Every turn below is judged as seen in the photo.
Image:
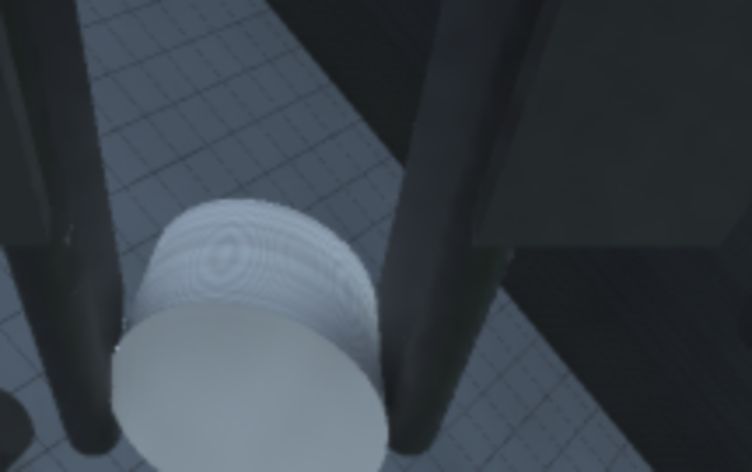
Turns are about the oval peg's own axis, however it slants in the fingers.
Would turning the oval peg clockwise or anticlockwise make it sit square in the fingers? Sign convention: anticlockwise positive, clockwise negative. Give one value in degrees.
22

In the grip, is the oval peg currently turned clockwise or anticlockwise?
Clockwise
